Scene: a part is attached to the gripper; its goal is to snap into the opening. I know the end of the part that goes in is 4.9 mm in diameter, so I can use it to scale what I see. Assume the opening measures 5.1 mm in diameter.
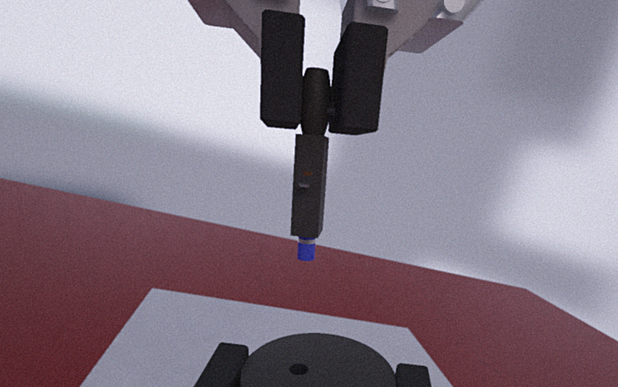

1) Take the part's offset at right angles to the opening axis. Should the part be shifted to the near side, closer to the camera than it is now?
Yes
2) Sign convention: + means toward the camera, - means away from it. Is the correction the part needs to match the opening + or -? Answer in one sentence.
The correction is +.
